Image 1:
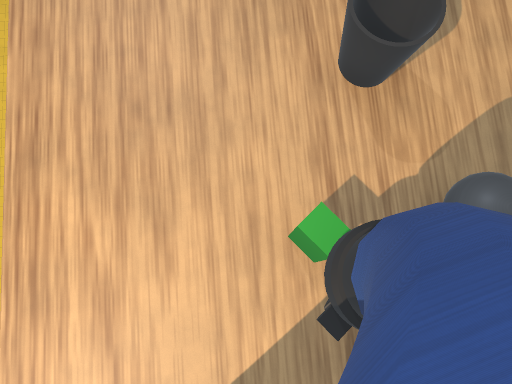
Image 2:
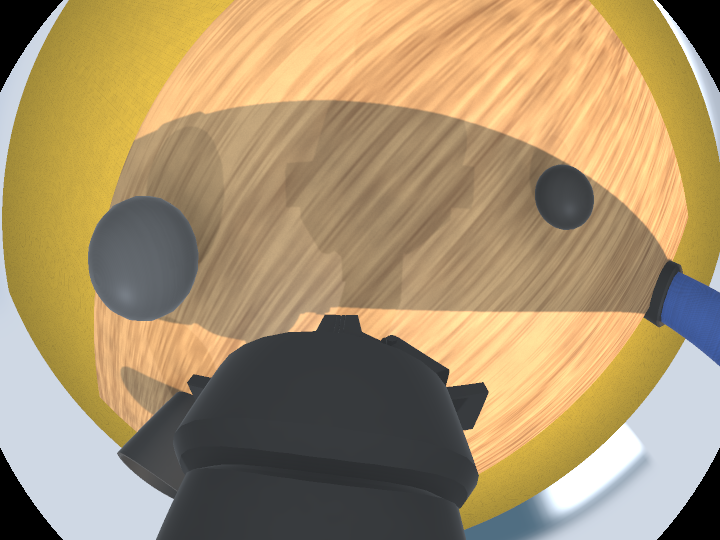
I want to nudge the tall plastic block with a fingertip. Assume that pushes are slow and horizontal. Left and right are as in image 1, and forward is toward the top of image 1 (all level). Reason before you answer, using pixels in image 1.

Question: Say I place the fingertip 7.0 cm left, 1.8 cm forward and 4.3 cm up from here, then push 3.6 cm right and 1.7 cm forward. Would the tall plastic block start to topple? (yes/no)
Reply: Center of mass: (317, 235)
Path: (276, 253) to (323, 231)
The push is 7.3 cm up, and the edge of the base is 1.5 cm past the center of mass.
Tipping takes table friction over about 0.2, and most tables have more.
Answer: yes
